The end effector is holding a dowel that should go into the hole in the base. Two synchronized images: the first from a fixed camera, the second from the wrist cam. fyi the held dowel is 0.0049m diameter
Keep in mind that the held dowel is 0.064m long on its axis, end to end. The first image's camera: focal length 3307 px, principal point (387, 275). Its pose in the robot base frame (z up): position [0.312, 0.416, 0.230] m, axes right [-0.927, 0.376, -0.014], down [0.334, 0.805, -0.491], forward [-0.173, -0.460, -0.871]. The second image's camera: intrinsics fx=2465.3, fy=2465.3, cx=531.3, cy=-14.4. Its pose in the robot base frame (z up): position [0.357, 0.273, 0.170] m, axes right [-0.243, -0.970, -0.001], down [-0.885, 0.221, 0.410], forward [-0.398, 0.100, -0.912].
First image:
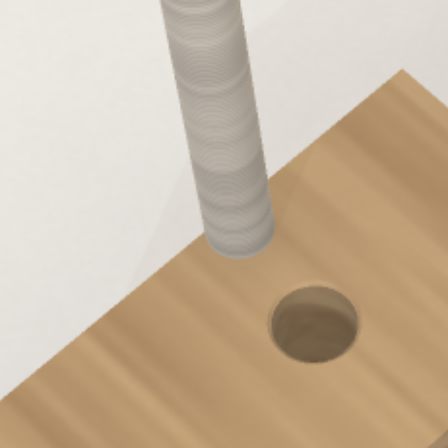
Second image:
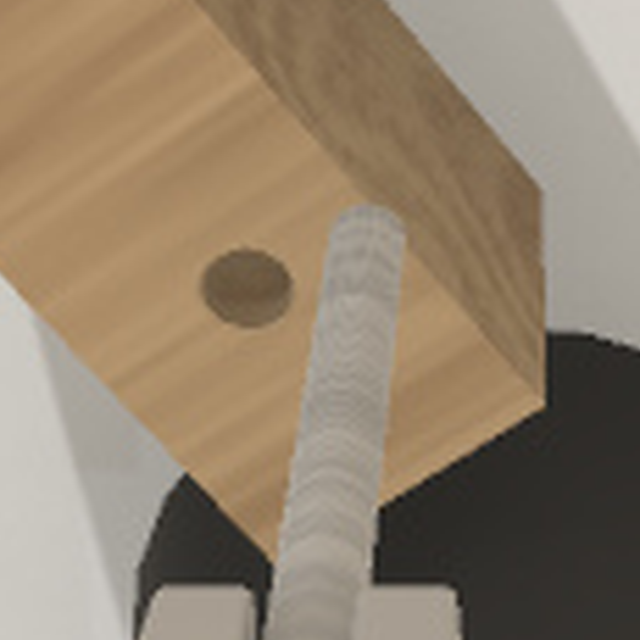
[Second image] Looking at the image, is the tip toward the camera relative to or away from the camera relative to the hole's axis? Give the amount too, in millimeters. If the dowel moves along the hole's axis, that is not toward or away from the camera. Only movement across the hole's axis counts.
toward, 6 mm
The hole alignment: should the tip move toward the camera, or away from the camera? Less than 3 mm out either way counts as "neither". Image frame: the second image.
away
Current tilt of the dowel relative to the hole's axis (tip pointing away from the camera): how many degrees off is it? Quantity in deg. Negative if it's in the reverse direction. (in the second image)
2
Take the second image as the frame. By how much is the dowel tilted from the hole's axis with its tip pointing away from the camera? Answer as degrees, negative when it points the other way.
2
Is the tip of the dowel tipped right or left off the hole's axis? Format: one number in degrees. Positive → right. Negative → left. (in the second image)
0
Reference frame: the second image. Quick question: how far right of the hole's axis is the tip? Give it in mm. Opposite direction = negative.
7
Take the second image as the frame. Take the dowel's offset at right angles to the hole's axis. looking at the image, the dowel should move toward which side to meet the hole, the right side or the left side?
the left side
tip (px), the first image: (239, 228)
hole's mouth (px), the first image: (314, 321)
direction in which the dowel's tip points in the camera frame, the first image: [0.05, 0.49, 0.87]
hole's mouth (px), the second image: (247, 291)
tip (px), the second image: (367, 237)
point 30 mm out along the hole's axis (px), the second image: (190, 576)
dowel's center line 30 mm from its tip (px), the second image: (332, 500)
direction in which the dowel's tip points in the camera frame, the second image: [0.00, -0.38, 0.93]
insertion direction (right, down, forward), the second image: [0.00, -0.41, 0.91]
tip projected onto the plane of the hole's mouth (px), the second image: (367, 236)
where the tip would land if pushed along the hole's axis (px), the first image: (239, 229)
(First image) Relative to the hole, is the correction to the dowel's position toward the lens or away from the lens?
Toward the lens
